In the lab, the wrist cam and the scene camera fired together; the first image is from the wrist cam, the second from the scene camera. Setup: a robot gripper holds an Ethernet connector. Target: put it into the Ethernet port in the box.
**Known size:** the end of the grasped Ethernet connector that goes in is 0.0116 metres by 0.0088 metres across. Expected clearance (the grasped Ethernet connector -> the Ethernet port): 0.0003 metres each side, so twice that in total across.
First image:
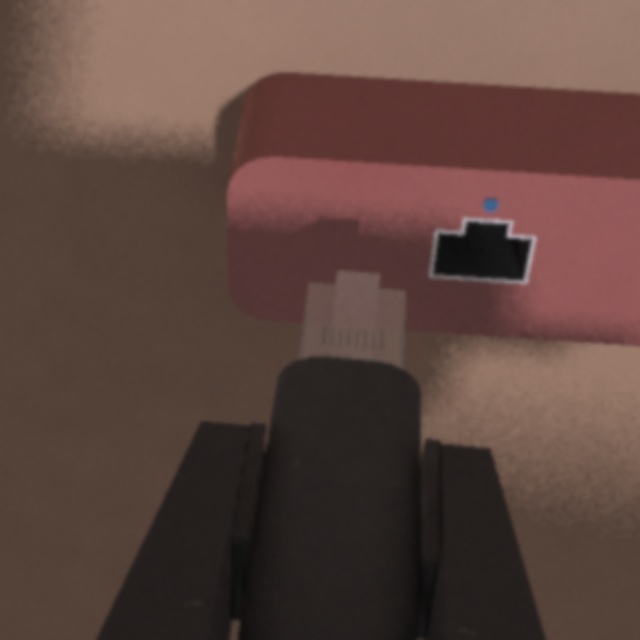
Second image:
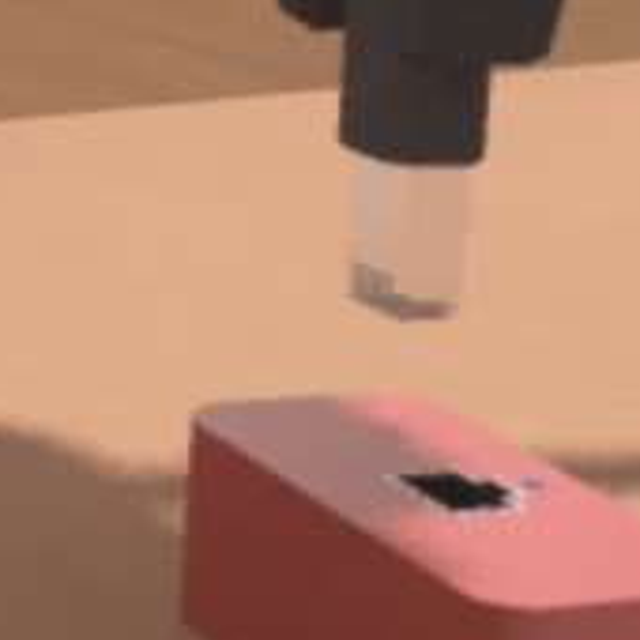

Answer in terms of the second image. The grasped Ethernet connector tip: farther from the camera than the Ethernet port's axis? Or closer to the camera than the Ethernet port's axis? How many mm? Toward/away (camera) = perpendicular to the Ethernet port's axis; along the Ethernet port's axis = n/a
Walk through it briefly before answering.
The second image: leading end at [400, 307], Ethernet port at [453, 491]
The first image: leading end at [355, 306], Ethernet port at [481, 257]
Let g be the gap along the axis, d the offset away from the second image's camera, and s the offset to the right in the second image
s ≈ -6.4 mm
In the second image it looks 17.3 mm out along the axis: 0.96 g + 0.29 d = 17.3
In the first image it looks -15.5 mm across the axis (right is positive): -0.75 d + 0.66 s = -15.5
Solving: g = 13.5 mm, d = 15.0 mm
=> Farther, 15.0 mm
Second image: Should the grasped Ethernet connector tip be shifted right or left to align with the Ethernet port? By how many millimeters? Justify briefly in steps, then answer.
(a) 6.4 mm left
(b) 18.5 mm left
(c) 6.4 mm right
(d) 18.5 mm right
Leading end at [400, 307], Ethernet port at [453, 491]
Gap along the axis ≈ 13.5 mm
Pushed straight in, it lands at [389, 442]
Its miss has a component of 67.5 px left
Scale that way ≈ 10.5 px/mm
Offset = 67.5 / 10.5 = 6.4 mm
=> c
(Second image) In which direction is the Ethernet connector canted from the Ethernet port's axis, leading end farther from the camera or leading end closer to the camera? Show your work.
If it were straight, the Ethernet connector would be seen about 76° from end-on
It's seen about 78° from end-on
Its tail end leans 78 - 76 = 2° farther from the camera, so its leading end points closer to the camera
=> Closer
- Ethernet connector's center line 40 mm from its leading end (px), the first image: [332, 579]
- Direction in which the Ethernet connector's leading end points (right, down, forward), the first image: [0.10, -0.61, 0.79]
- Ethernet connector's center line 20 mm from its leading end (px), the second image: [413, 101]
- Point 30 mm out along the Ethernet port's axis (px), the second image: [479, 178]
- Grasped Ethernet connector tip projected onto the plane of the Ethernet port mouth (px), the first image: [357, 237]
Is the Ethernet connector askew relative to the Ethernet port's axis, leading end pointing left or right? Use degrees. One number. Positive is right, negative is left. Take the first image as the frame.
+2
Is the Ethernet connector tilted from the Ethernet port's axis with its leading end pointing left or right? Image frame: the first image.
Right
